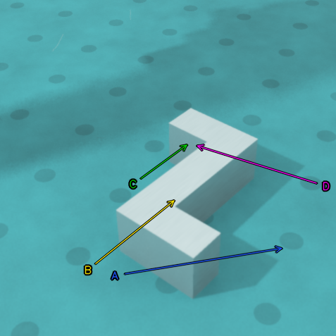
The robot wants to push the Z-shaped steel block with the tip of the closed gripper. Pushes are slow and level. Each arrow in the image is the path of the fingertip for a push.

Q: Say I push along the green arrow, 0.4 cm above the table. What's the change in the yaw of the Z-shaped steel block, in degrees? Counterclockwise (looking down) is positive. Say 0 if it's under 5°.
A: -18
